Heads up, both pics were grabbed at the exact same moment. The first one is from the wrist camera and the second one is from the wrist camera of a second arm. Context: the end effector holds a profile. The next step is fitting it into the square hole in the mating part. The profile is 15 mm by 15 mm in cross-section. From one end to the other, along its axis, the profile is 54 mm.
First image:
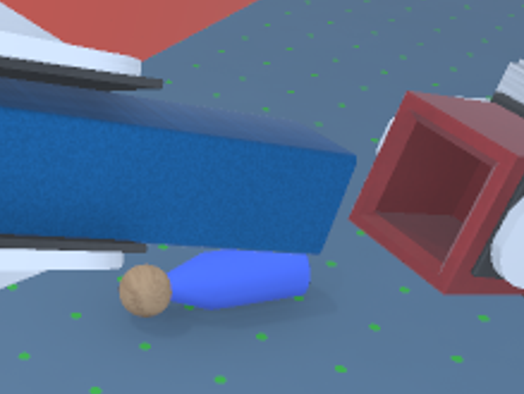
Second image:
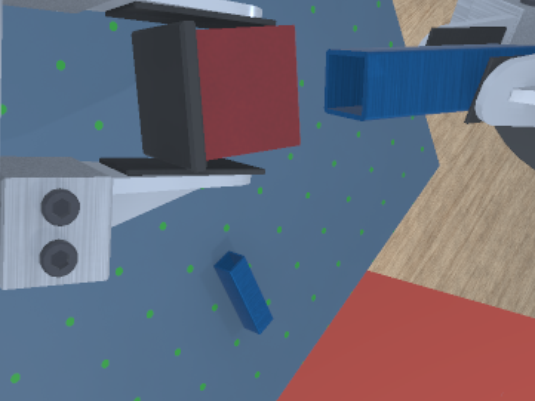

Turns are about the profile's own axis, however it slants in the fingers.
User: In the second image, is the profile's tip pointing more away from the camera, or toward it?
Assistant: Toward

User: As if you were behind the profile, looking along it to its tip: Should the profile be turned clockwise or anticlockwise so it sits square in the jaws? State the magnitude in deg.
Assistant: 19° anticlockwise
